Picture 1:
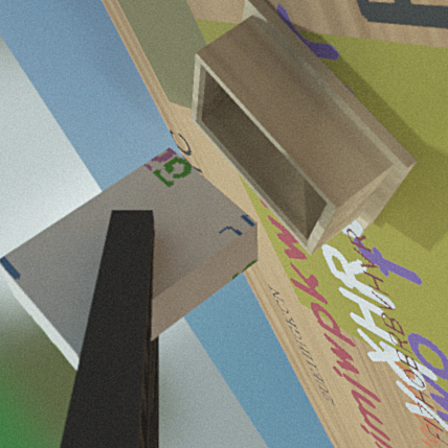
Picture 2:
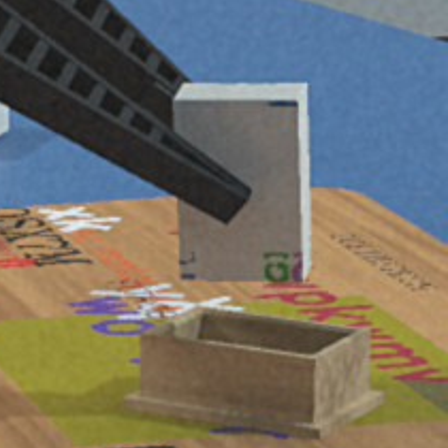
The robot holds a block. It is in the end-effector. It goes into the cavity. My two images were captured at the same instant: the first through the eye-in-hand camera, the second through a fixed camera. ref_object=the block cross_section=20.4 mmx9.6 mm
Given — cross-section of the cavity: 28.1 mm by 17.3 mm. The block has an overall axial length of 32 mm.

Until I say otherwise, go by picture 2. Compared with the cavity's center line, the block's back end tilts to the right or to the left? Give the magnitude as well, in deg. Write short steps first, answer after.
Leading end at (246, 272)
30 mm back along its center line: (240, 102)
If it were straight, that would be at (249, 98)
The difference has a component of 9.2 px to the left
At about 6.16 px/mm, that's 9.2 / 6.16 = 1.5 mm
Its back end leans asin(1.5 / 30) = 3° that way, so its leading end points to the right
Answer: left, 3°
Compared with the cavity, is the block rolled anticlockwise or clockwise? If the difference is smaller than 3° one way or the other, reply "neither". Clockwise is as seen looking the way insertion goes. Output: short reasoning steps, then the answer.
Across its leading end, its midline runs from (185, 271) to (307, 273)
Matched to the cavity, that would run from (191, 265) to (302, 279)
So it's rolled about 17° anticlockwise
Answer: anticlockwise
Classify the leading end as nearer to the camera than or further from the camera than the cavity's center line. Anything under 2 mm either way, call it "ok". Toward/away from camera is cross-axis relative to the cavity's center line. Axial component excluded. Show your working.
Picture 2: leading end at (246, 272), cavity at (254, 331)
Picture 1: leading end at (213, 203), cavity at (255, 159)
Let g be the gap along the axis, d the offset away from picture 2's camera, and s the offset to the right in picture 2
s ≈ -1.6 mm
In picture 2 it looks 9.9 mm out along the axis: 0.96 g + 0.27 d = 9.9
In picture 1 it looks 1.7 mm across the axis (down is positive): 0.67 d - 0.74 s = 1.7
Solving: g = 10.1 mm, d = 0.8 mm
Answer: ok
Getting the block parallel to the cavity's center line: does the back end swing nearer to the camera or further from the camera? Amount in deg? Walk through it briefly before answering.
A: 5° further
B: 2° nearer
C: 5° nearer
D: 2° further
If it were straight, the block would be seen about 76° from end-on
It's seen about 71° from end-on
Its back end leans 76 - 71 = 5° nearer to the camera, so its leading end points further from the camera
Answer: A
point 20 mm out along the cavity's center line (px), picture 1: (156, 231)
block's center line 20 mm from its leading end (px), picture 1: (110, 275)
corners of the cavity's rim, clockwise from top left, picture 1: (203, 68), (325, 203), (304, 242), (198, 122)
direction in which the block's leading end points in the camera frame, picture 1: [0.76, -0.55, 0.33]
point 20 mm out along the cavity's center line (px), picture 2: (257, 216)
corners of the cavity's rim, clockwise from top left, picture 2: (155, 331), (202, 308), (354, 330), (309, 354)
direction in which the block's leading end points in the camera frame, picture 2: [0.11, 0.93, 0.34]
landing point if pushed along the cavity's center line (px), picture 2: (245, 329)
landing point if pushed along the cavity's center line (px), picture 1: (263, 167)
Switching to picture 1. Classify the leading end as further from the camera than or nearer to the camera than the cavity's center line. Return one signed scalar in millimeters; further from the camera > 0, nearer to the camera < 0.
-0.6
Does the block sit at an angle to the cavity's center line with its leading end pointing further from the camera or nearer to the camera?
further
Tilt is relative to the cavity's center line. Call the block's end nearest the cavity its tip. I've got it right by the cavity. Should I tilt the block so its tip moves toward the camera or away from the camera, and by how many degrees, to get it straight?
Tip toward the camera, 6°
